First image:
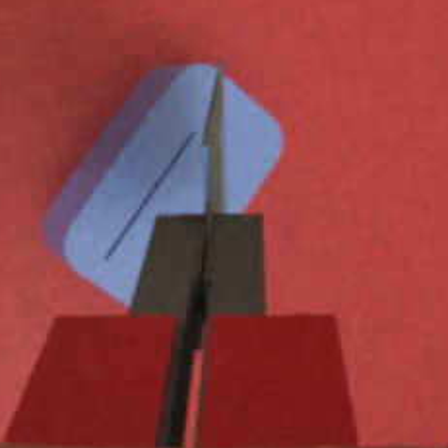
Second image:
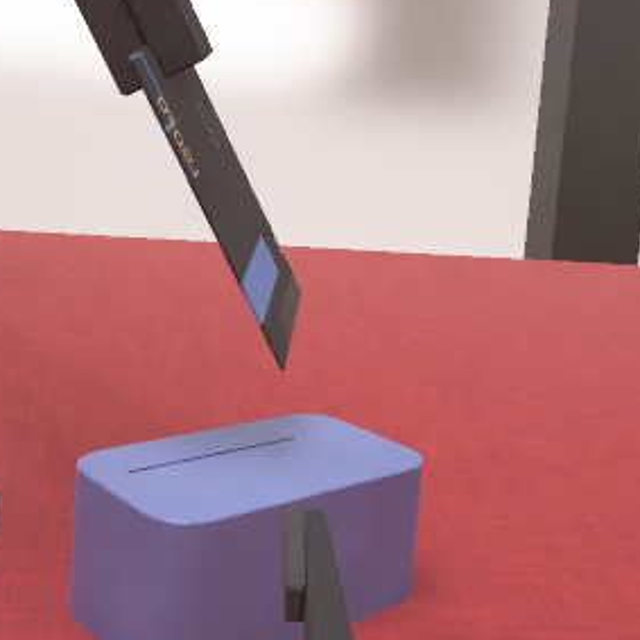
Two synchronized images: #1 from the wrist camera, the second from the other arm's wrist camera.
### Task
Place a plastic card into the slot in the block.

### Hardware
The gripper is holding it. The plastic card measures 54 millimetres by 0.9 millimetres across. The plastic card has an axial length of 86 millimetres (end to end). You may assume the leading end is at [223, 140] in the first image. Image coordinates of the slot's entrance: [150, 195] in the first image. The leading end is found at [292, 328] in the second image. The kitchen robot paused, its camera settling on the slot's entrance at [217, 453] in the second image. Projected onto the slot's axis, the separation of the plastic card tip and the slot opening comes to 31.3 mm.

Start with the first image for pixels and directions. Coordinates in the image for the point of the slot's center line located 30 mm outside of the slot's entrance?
[182, 206]

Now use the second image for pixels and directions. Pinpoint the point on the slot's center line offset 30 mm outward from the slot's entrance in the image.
[224, 342]

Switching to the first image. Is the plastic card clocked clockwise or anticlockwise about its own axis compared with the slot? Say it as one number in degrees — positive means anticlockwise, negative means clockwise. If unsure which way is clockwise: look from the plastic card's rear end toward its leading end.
+42.2

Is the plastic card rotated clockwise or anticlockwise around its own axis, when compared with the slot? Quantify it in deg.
anticlockwise, 42.2 deg

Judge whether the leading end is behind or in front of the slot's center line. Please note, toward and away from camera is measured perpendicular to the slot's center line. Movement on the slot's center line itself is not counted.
behind

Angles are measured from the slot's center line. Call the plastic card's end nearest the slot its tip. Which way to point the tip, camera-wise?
Toward the camera.

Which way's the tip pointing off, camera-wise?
Away from the camera.

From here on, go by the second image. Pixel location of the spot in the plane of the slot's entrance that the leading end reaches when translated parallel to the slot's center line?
[284, 437]

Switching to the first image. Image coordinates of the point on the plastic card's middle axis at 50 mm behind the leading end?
[216, 198]

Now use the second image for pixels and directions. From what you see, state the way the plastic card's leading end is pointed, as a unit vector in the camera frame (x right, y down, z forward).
[0.41, 0.88, 0.24]

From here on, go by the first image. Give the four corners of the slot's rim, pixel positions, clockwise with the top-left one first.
[191, 133], [194, 135], [108, 258], [105, 256]

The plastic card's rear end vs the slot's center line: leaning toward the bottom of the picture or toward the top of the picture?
down

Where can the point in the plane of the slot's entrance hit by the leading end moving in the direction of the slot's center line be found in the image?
[186, 134]

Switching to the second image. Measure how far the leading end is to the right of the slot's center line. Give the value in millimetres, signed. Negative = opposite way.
+18

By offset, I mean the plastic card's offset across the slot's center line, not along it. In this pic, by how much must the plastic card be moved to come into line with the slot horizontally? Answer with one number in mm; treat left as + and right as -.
+18 mm
